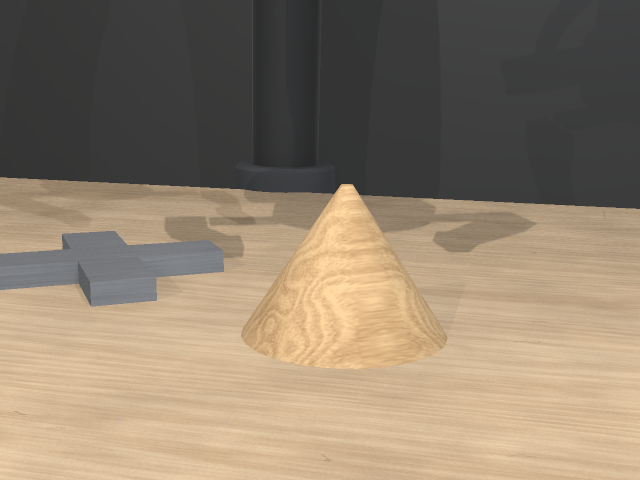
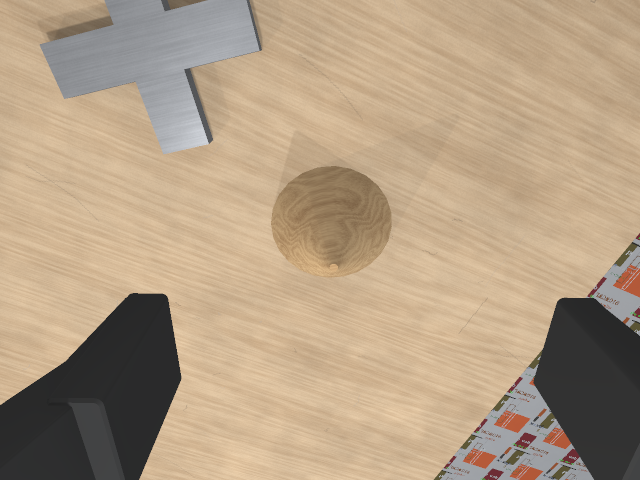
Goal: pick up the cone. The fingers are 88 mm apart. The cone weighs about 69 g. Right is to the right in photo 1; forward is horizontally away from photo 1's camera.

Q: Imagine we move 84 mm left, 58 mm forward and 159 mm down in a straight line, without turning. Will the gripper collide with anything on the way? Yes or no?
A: No
